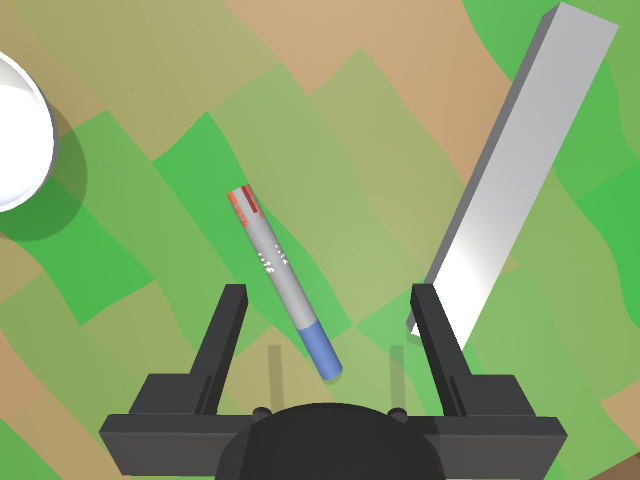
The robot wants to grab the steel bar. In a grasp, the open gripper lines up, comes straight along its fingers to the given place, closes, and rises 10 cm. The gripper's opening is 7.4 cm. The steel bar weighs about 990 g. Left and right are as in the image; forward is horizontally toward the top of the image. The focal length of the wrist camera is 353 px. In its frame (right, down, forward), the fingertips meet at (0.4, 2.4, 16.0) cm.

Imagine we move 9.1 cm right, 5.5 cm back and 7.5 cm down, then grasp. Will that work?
No

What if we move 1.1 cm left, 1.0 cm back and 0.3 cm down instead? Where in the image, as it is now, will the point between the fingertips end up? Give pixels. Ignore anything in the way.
(305, 310)

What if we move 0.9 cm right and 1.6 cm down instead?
(346, 282)

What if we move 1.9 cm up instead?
(328, 308)

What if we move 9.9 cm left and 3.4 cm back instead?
(119, 359)

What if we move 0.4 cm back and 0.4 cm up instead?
(328, 305)

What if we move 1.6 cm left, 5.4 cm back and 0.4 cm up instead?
(294, 407)

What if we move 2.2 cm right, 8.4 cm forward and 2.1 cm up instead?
(392, 82)

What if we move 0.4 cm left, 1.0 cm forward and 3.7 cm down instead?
(320, 253)
